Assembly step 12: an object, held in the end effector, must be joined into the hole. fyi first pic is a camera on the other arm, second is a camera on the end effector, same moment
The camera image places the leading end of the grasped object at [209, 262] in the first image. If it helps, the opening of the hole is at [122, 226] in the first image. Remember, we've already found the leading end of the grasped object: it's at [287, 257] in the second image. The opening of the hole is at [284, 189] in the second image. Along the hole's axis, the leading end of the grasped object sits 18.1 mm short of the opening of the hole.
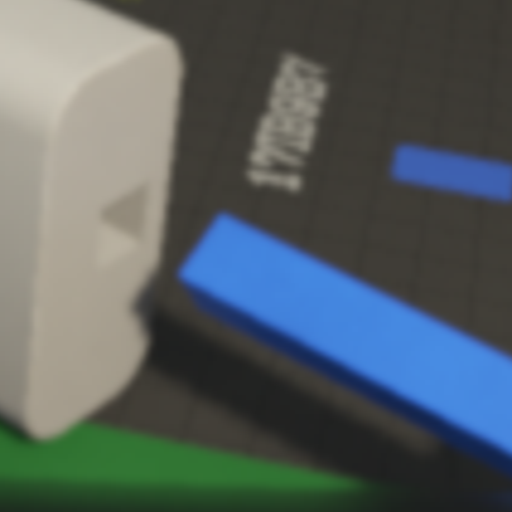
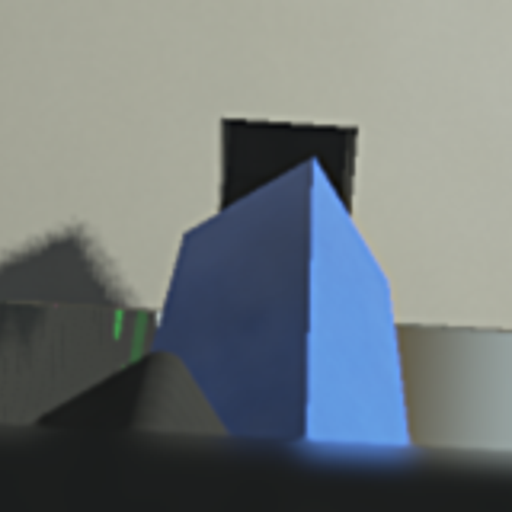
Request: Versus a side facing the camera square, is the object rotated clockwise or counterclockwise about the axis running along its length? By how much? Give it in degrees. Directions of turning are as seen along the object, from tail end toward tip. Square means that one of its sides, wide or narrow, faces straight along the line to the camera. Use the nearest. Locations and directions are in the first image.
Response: Hard to tell from this view: probably between 42° clockwise and 12° clockwise. I'd look again from closer, or from another side.
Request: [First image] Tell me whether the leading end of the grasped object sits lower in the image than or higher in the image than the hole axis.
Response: higher
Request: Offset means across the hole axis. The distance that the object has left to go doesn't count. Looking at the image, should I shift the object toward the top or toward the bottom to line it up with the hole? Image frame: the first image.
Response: Shift it toward the bottom of the image.
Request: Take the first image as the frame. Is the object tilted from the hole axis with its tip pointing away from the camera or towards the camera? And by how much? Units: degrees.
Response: 0°
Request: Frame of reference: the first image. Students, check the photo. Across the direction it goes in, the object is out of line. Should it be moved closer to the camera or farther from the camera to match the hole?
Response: Closer
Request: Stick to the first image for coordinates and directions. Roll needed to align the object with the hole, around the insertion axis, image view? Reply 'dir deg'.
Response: cw 35
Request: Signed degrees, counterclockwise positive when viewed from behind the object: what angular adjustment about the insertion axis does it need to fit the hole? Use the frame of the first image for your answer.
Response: -35
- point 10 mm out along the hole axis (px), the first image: [166, 249]
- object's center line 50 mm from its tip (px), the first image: [455, 390]
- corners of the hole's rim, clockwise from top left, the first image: [101, 209], [148, 181], [141, 243], [95, 272]
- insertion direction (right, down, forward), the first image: [-0.72, -0.36, 0.59]
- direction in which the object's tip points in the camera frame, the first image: [-0.72, -0.36, 0.59]
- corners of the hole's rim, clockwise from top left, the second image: [220, 117], [358, 127], [347, 259], [210, 251]
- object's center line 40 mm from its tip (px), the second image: [275, 418]
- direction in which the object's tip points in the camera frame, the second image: [-0.10, -0.15, 0.98]
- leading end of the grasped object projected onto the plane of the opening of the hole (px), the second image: [290, 207]
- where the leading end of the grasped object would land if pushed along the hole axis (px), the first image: [128, 219]
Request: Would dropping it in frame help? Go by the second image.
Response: No
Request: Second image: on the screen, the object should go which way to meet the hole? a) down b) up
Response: b
